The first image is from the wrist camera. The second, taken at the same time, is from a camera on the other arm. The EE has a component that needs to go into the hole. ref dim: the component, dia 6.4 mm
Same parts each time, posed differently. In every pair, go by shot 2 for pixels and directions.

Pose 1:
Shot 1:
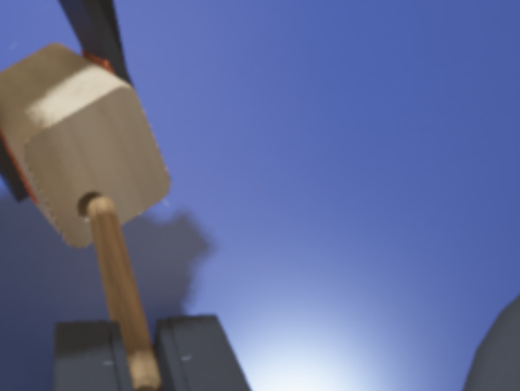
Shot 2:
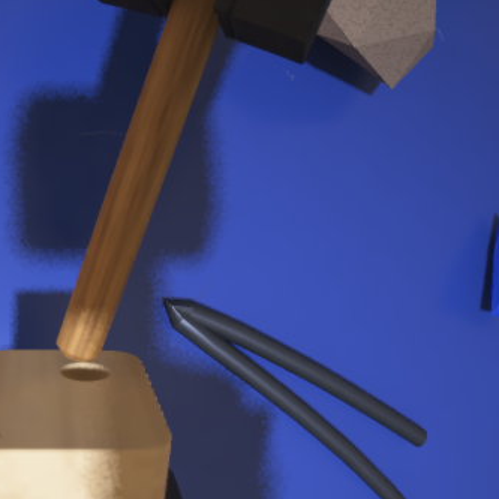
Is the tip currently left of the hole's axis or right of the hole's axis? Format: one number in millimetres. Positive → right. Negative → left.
-1.4
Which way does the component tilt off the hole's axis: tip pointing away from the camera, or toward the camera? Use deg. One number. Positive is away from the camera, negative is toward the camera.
1
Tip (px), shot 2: x=75, y=355
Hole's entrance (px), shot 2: x=85, y=371
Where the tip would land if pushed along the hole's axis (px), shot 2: x=75, y=371

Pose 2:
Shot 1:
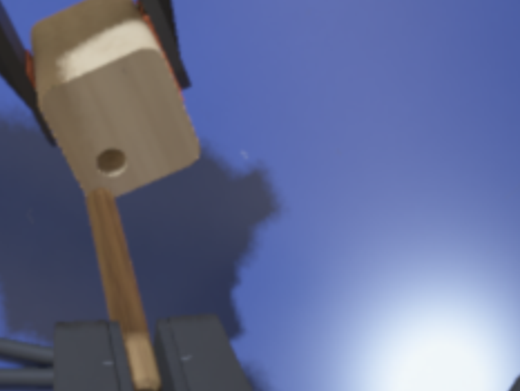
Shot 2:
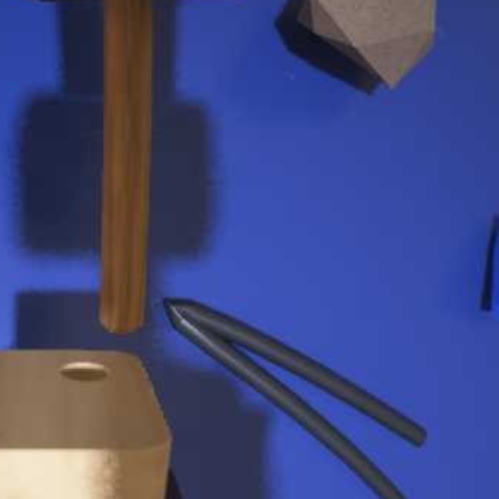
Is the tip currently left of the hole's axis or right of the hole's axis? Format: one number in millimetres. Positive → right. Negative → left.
5.0
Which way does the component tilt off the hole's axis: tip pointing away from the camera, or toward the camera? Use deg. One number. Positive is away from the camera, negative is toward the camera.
0
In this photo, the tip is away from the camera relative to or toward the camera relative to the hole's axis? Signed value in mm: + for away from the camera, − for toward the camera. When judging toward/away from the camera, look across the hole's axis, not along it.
4.7
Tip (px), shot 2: x=121, y=329
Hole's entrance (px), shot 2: x=85, y=371
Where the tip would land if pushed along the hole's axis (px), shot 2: x=119, y=361

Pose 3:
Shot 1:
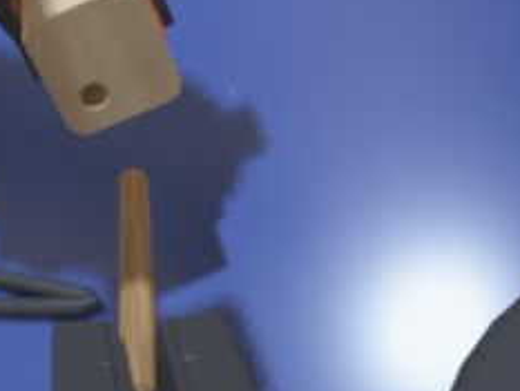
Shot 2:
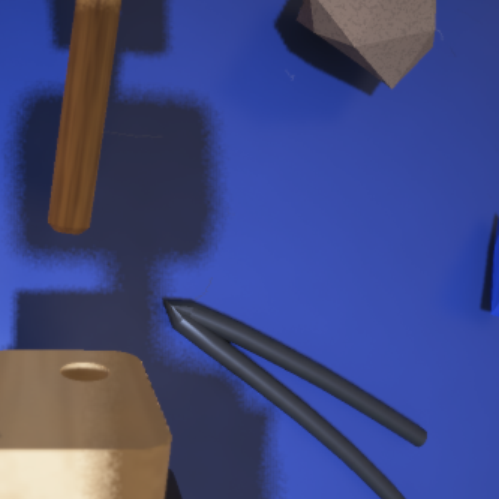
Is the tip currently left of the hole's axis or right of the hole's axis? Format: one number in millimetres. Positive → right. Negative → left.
-3.0
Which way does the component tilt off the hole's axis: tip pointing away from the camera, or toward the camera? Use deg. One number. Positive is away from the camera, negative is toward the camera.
1
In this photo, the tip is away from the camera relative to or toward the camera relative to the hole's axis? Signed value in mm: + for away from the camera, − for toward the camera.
12.2
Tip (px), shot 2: x=67, y=231
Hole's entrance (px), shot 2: x=85, y=371
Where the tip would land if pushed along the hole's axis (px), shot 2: x=66, y=343

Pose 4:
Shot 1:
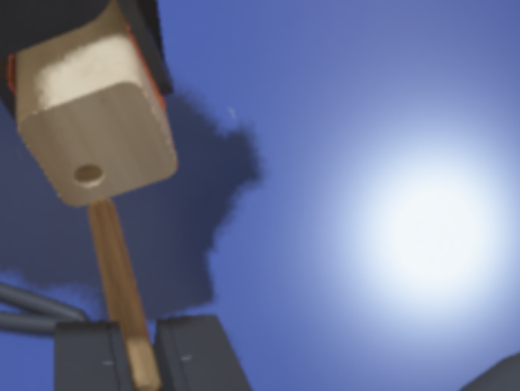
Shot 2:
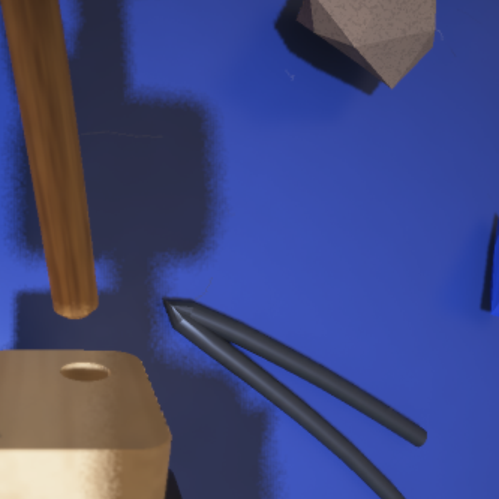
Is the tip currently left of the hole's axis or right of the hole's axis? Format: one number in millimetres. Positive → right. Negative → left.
-1.4
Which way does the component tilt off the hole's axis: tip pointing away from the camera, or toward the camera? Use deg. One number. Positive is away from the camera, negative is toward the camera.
16
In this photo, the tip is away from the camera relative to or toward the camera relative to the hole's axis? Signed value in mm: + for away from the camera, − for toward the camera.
2.5
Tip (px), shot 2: x=76, y=311
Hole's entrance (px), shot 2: x=85, y=371
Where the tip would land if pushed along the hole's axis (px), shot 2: x=75, y=365
